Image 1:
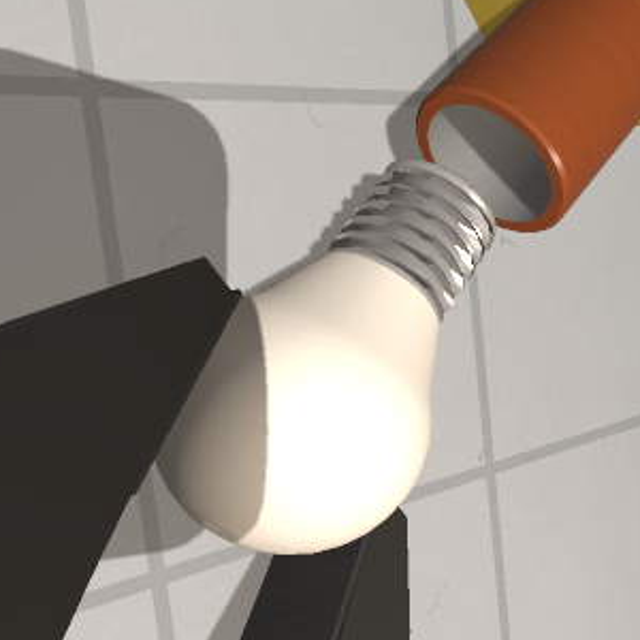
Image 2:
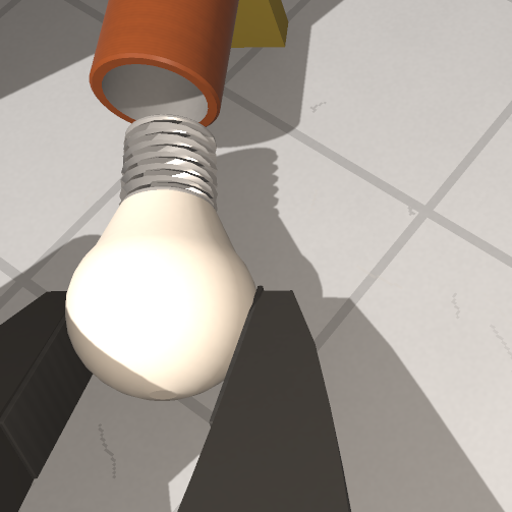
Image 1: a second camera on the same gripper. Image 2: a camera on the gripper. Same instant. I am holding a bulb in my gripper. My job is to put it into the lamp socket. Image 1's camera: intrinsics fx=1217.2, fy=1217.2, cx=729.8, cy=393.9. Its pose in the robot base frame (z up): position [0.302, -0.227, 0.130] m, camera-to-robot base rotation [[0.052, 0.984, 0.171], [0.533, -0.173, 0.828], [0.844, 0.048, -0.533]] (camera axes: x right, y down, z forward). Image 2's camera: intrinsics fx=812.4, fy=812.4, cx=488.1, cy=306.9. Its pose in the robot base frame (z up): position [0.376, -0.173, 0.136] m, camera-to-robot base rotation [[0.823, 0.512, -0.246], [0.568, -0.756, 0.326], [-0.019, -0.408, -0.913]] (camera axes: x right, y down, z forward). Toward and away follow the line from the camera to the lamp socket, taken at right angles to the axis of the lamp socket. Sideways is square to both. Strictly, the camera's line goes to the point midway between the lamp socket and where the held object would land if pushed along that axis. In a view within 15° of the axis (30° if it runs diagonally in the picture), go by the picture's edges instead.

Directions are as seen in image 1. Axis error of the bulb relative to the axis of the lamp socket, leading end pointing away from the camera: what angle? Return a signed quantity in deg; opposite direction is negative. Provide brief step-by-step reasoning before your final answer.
If it were straight, the bulb would be seen about 55° from end-on
It's seen about 59° from end-on
Its tail end leans 59 - 55 = 4° away from the camera, so its leading end points towards the camera
So: -4

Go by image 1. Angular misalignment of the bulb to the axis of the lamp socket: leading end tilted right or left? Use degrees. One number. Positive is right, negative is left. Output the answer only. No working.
-7

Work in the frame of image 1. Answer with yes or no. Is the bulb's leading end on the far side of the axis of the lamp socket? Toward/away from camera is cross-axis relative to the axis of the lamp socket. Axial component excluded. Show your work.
Image 1: leading end at (442, 202), lamp socket at (489, 165)
Image 2: leading end at (171, 139), lamp socket at (155, 97)
Let g be the gap along the axis, d the offset away from image 1's camera, and s the offset to the right in image 1
s ≈ -1.0 mm
In image 1 it looks 5.5 mm out along the axis: 0.79 g + 0.61 d = 5.5
In image 2 it looks 2.9 mm across the axis (right is positive): 0.84 d + 0.53 s = 2.9
Solving: g = 3.8 mm, d = 4.1 mm
So: yes
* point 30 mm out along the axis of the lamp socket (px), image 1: (288, 389)
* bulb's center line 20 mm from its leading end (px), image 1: (330, 368)
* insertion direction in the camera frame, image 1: [0.41, -0.70, 0.59]
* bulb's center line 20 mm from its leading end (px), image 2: (167, 270)
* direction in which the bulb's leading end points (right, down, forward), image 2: [-0.13, -0.90, 0.41]
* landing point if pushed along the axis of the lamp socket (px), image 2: (175, 116)
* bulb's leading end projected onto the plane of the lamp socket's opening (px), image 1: (463, 177)
